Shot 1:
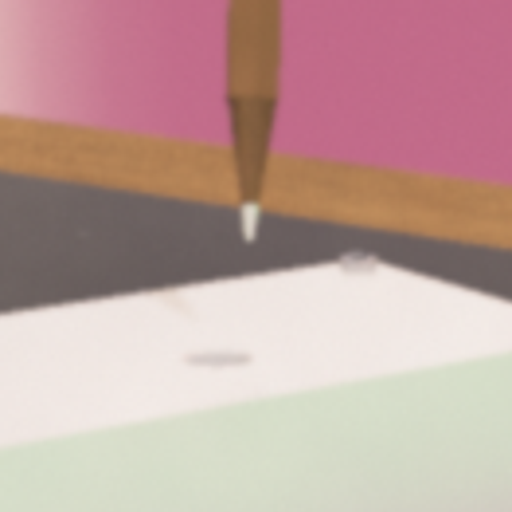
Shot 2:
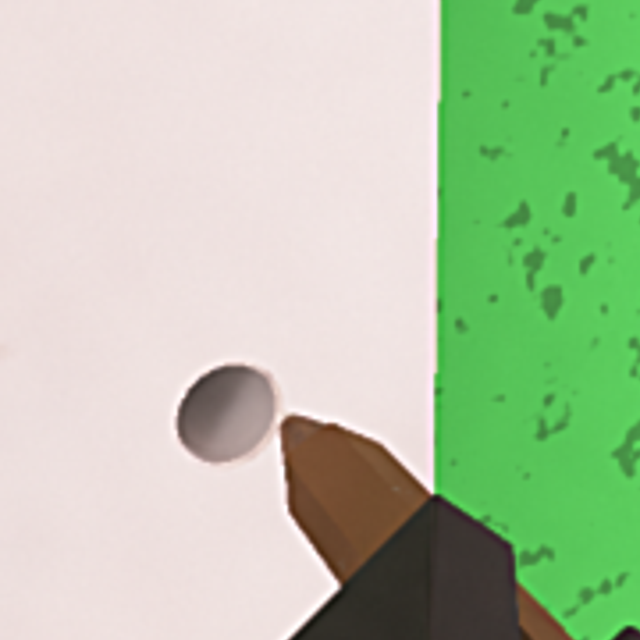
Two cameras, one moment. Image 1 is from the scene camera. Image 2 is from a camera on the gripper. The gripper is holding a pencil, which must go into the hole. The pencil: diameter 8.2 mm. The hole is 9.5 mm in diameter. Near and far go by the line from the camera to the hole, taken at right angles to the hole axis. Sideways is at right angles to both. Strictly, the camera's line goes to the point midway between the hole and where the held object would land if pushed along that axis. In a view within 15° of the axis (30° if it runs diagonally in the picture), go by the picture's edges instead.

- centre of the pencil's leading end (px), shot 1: (249, 239)
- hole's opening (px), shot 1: (216, 357)
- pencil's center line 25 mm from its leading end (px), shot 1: (253, 55)
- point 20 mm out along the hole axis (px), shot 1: (214, 213)
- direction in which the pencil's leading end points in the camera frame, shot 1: [-0.03, 0.99, 0.12]
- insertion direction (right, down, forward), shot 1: [-0.02, 0.92, 0.40]
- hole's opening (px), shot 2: (228, 416)
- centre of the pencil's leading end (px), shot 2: (282, 415)
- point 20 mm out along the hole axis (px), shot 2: (327, 511)
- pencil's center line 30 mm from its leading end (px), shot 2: (371, 521)
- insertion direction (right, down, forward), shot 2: [-0.49, -0.30, 0.82]
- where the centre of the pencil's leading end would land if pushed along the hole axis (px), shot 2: (209, 347)
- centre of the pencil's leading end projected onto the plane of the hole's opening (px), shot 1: (250, 348)
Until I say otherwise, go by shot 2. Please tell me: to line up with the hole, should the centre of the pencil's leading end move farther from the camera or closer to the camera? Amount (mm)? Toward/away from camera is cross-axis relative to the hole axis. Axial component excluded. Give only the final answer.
farther, 6.4 mm
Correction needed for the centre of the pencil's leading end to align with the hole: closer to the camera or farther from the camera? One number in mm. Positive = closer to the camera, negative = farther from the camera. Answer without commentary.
-6.4
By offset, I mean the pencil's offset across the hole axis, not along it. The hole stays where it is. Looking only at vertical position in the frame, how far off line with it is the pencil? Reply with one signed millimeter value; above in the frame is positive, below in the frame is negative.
+3.1 mm
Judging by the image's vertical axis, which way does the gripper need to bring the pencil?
Down
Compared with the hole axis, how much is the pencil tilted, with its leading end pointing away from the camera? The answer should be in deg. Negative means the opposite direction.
16.7
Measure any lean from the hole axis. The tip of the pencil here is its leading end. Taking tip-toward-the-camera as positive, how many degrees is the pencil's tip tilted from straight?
-16.7 degrees
